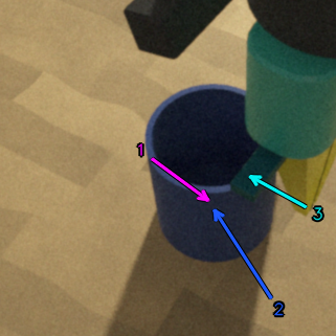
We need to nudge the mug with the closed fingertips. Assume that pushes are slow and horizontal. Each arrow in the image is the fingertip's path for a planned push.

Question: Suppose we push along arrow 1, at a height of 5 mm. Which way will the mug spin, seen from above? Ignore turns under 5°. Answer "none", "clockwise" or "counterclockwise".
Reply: counterclockwise
